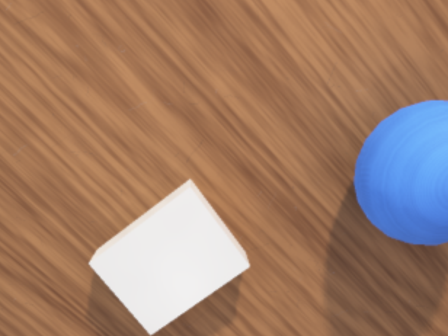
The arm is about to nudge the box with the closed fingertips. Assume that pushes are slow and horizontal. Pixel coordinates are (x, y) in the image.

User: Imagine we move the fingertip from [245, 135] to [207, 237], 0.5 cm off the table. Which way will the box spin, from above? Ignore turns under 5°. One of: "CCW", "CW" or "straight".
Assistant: CW
